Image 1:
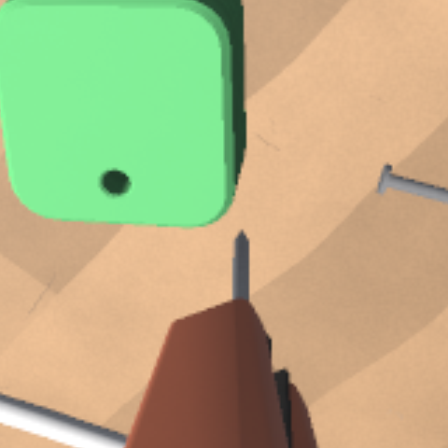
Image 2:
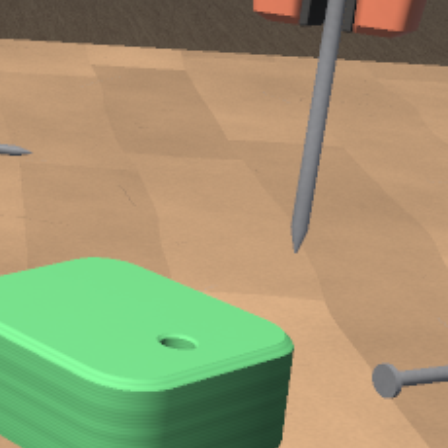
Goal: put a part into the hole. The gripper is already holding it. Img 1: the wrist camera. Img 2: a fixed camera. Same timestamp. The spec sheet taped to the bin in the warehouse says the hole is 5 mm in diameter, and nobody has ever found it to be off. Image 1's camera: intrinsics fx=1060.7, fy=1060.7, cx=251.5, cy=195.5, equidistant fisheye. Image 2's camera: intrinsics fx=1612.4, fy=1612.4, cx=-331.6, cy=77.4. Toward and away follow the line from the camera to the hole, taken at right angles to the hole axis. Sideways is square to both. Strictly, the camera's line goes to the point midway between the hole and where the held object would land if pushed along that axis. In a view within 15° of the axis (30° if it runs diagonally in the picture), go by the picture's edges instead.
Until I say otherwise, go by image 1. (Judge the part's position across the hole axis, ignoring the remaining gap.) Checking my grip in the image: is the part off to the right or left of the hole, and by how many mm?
Right, 21.5 mm

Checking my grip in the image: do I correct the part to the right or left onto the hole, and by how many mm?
Left, 21.5 mm

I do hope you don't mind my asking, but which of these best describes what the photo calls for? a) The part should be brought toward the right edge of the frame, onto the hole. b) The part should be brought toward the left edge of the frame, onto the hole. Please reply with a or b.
b

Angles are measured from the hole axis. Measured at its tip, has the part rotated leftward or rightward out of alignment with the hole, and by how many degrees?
Leftward, 6°

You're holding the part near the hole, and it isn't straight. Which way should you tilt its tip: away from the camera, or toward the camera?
toward

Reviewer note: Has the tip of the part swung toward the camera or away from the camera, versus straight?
The tip has swung 5° away from the camera.

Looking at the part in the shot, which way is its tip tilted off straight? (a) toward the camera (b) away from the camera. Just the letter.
b
